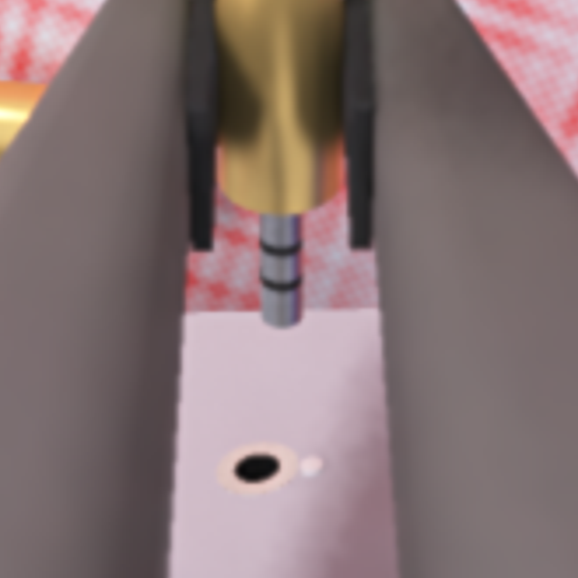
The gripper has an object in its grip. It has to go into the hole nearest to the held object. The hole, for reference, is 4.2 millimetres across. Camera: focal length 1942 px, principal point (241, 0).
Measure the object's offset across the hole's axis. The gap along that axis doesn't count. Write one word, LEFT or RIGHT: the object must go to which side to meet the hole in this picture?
LEFT
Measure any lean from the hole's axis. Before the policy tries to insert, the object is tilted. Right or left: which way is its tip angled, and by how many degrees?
Left, 7 degrees
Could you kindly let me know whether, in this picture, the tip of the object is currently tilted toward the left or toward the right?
The tip is tilted toward the left.
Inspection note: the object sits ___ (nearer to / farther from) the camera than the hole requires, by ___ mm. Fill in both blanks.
Nearer to, 4.3 mm
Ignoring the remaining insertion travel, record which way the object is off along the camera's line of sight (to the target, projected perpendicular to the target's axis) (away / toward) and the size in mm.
Toward, 4.3 mm
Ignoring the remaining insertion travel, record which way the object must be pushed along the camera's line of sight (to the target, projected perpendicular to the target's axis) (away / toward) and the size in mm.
Away, 4.3 mm
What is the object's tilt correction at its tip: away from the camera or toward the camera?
The tip needs 6° toward the camera.
